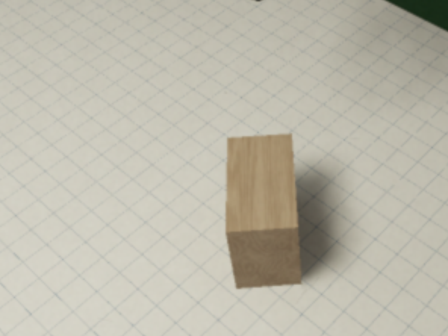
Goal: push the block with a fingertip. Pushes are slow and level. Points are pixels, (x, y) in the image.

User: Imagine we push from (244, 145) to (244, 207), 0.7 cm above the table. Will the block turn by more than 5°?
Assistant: Yes.
